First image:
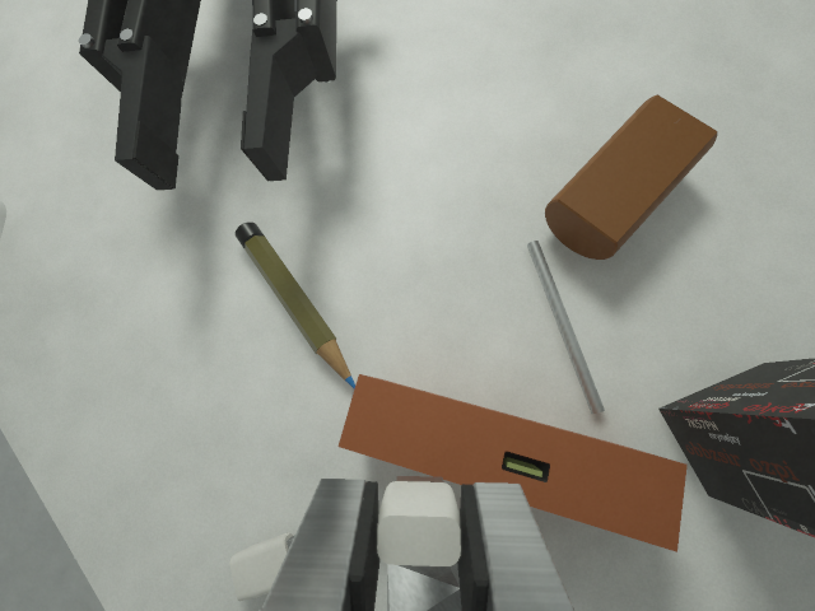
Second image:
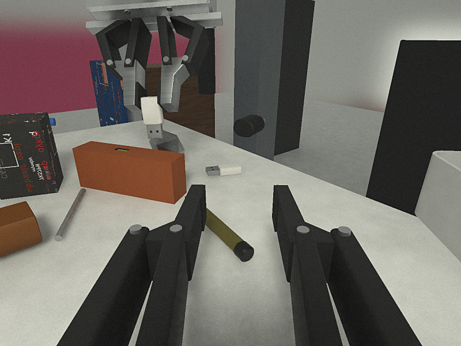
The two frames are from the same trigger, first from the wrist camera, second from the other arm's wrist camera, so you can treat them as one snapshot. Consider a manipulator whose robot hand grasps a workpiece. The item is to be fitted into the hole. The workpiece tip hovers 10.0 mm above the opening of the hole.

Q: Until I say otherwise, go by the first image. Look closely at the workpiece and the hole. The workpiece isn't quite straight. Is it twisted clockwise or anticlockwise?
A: anticlockwise
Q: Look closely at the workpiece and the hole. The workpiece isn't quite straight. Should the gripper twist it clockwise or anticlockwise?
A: clockwise
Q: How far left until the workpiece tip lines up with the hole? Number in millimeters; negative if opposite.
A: -28.8
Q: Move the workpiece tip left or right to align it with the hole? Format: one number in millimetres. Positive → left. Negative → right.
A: -28.8
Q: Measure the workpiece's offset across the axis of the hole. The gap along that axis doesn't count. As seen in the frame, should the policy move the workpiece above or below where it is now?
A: Above
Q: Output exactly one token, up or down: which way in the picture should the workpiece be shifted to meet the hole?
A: up
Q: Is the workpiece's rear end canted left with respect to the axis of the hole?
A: No
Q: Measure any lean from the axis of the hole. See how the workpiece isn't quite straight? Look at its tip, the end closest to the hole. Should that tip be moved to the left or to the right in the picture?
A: Right
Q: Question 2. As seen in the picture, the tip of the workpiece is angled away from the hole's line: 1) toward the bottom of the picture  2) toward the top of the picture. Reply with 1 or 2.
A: 2
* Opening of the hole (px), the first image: [525, 466]
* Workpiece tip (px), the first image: [419, 485]
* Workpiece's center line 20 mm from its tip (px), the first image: [419, 513]
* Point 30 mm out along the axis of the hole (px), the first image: [556, 494]
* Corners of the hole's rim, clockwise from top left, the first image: [504, 450], [550, 463], [547, 483], [501, 469]
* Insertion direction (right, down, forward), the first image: [0.10, 0.23, 0.97]
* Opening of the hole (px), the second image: [121, 149]
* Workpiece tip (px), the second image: [156, 137]
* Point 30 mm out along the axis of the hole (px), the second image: [116, 113]
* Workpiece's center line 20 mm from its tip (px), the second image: [152, 113]
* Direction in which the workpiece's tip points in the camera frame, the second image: [0.05, 0.93, 0.36]
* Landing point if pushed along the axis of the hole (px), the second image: [157, 149]
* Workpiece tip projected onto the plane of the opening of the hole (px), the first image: [421, 477]
